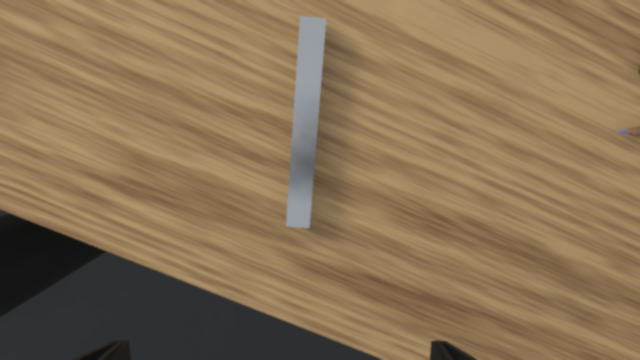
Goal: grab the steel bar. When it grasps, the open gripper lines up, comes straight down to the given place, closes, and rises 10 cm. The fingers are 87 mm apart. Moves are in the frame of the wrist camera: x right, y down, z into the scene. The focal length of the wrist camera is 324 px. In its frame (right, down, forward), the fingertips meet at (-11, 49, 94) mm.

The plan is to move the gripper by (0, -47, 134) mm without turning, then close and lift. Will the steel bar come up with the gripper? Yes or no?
No

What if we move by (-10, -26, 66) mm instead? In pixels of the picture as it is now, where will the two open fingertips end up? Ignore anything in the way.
(187, 225) and (363, 226)

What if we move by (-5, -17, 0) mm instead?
(114, 290) and (414, 291)

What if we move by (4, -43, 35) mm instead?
(191, 194) and (409, 195)

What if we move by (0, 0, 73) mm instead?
(213, 275) and (382, 275)

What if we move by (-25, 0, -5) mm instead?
(29, 358) and (346, 359)

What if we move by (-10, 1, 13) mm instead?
(123, 330) and (386, 331)
